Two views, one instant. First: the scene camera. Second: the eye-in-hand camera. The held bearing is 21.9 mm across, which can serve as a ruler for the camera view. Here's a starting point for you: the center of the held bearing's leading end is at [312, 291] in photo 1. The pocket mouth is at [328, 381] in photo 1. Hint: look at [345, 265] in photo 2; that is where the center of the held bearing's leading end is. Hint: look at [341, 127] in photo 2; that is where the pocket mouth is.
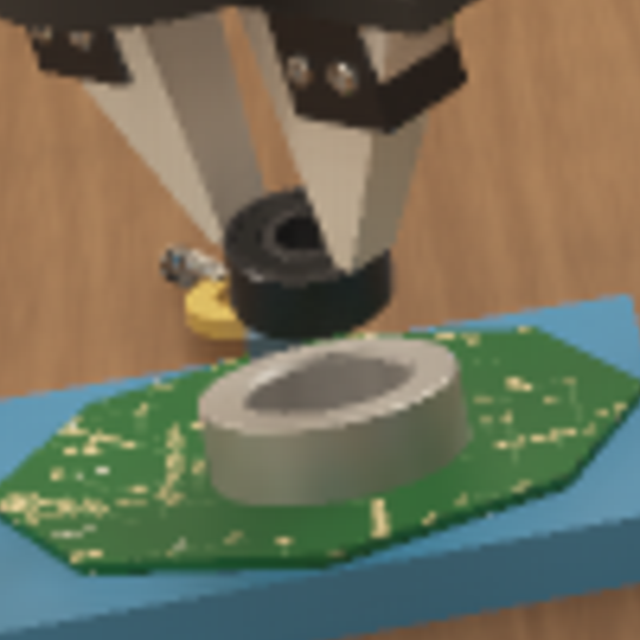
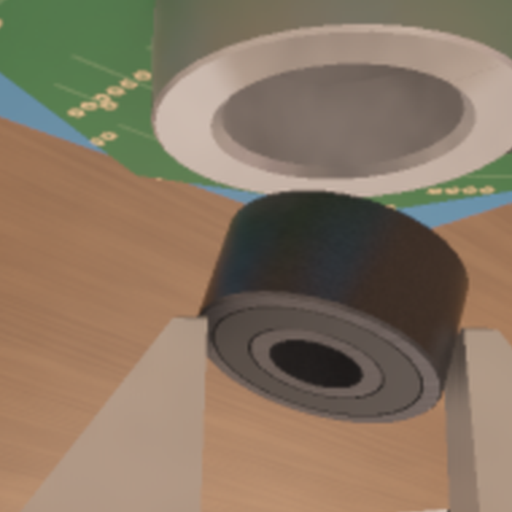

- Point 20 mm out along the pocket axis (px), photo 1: [305, 246]
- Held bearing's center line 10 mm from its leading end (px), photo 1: [305, 234]
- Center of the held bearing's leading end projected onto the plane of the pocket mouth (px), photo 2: [342, 127]
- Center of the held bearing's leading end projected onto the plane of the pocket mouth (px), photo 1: [327, 381]
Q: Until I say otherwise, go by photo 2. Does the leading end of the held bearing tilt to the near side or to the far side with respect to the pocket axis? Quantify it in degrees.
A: 13° to the far side
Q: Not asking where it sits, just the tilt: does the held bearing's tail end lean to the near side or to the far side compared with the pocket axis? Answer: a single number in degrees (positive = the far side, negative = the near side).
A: -13
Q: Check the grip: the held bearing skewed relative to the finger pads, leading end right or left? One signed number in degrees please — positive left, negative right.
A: -15
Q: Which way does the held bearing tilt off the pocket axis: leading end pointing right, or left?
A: Right
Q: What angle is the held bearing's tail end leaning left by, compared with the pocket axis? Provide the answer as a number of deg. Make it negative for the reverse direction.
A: 15
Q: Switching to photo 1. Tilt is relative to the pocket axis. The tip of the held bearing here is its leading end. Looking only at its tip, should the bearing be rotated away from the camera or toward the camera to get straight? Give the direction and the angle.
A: Toward the camera, 20°
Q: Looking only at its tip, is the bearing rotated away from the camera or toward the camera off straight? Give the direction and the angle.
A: Away from the camera, 20°
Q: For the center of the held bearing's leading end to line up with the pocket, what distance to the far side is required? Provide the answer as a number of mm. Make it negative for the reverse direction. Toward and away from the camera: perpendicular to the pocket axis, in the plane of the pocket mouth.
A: 0
